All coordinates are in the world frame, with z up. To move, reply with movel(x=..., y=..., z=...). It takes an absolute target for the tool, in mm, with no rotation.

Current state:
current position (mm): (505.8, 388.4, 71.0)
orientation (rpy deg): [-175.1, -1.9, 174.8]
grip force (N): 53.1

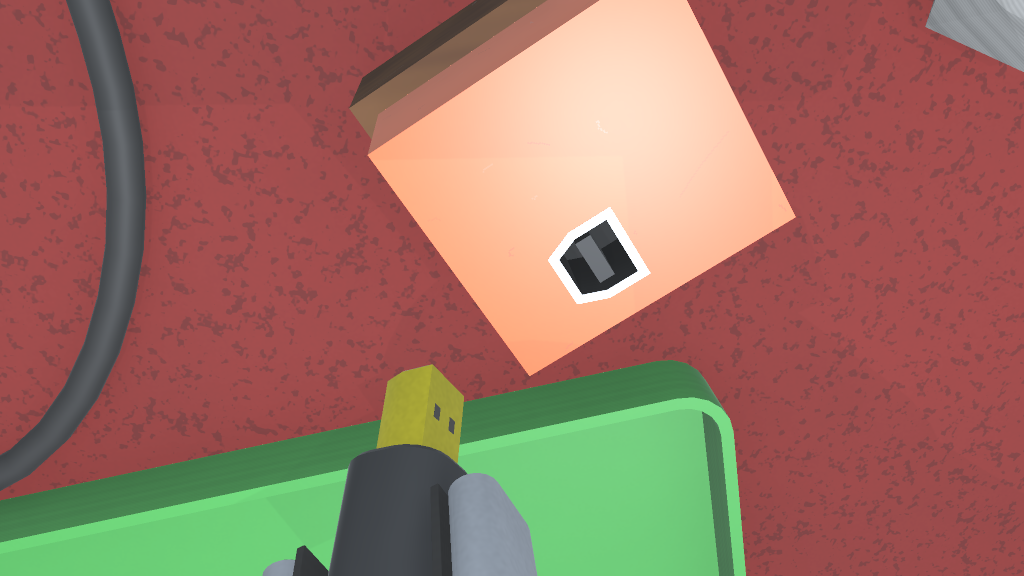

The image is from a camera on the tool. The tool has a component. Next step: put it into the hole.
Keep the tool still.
movel(x=505.8, y=388.4, z=71.0)
